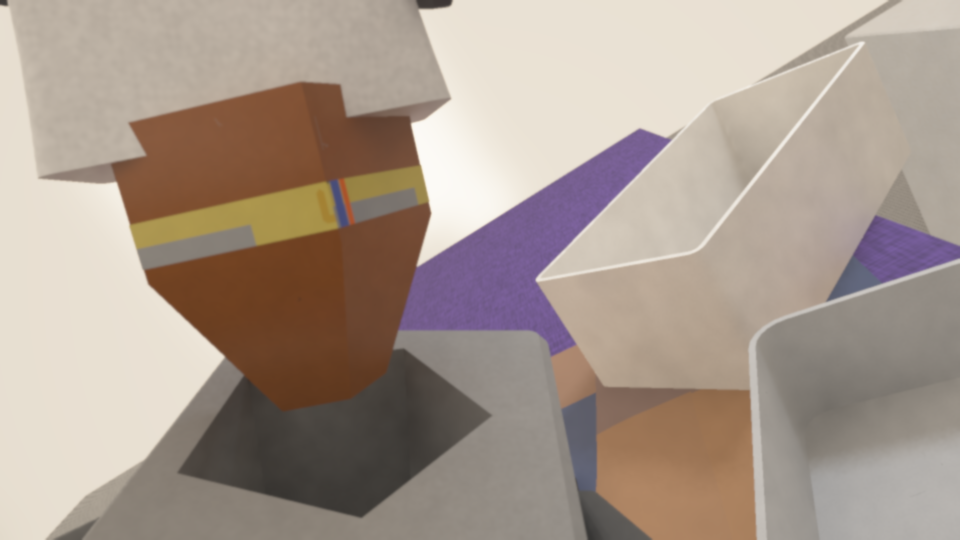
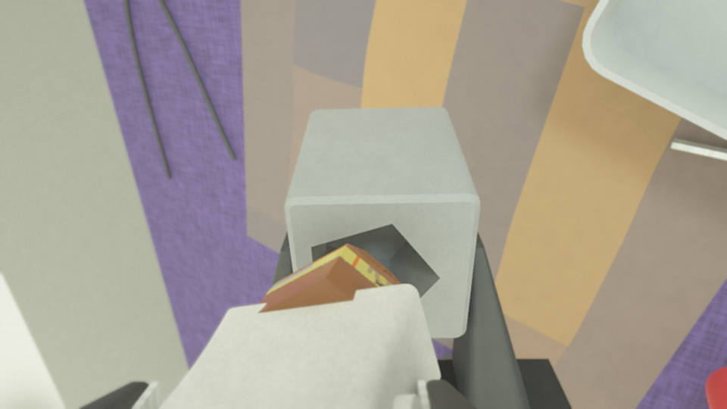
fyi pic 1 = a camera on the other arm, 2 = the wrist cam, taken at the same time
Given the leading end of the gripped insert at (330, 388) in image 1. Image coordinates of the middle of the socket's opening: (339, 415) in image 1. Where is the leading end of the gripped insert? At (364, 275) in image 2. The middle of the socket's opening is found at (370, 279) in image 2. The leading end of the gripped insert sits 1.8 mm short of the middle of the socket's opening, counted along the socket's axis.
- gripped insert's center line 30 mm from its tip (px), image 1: (258, 117)
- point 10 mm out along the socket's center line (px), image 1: (332, 332)
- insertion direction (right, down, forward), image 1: [0.00, 0.93, 0.36]
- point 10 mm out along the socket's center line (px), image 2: (370, 308)
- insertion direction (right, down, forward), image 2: [0.01, -0.53, 0.85]
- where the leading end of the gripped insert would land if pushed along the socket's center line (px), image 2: (364, 270)
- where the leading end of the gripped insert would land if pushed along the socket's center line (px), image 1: (332, 402)
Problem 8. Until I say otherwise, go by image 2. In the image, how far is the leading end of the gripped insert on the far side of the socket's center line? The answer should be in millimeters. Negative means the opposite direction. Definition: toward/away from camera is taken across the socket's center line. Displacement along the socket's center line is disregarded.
-2.6
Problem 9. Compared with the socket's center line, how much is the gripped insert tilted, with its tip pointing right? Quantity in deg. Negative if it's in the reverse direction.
12.5
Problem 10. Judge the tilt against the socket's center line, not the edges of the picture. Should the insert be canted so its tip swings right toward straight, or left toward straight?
Left
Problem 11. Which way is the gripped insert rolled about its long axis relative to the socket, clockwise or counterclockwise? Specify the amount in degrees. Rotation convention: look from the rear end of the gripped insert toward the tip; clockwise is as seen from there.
counterclockwise, 15.7 degrees
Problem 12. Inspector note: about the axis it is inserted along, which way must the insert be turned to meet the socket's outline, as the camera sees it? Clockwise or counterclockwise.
clockwise
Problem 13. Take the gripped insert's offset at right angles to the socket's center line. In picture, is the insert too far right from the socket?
No
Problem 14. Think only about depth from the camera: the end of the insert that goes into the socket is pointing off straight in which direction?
Away from the camera
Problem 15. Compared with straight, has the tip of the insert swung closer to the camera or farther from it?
farther
